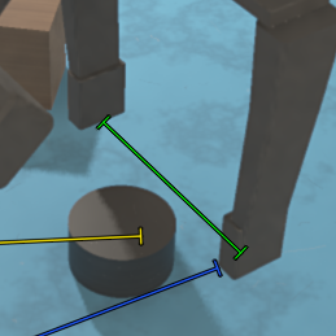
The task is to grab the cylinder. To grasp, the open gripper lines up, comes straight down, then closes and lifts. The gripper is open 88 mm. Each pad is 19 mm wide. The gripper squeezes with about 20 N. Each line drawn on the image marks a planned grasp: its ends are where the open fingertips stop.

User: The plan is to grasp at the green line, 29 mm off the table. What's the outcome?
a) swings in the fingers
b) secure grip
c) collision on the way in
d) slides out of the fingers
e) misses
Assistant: e
